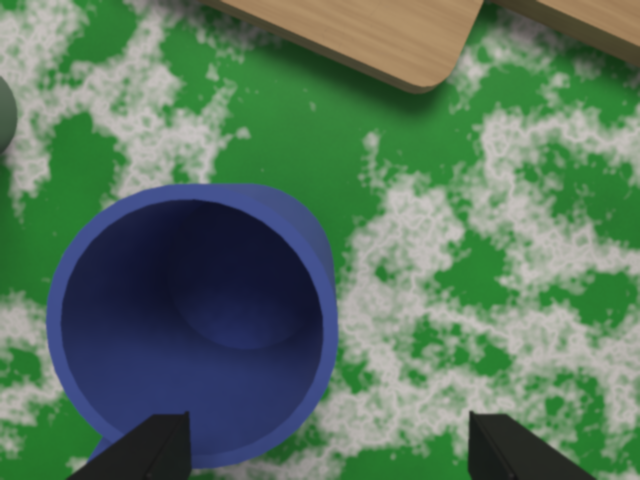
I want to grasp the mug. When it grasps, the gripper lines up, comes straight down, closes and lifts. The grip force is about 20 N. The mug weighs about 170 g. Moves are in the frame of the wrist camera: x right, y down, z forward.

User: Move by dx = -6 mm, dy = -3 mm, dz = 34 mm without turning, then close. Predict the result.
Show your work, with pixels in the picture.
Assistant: Open fingertips: [201, 379] and [406, 378]
Their height above the table: 64 mm
Way in: clear.
The fingers overlap it by 15 mm from their tips.
Width at the pads: 13 mm
Once gripped, the pads press on it head-on.
Weight: about 170 g
Center of mass: [219, 305], 32 mm horizontally from the middle of where it's gripped
The pads can hold that.
Answer: It's held firmly, and lifts cleanly.

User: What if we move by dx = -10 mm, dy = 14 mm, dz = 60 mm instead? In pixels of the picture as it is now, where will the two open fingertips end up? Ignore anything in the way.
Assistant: [210, 407] and [381, 407]

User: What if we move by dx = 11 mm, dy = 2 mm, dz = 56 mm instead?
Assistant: [273, 373] and [448, 372]
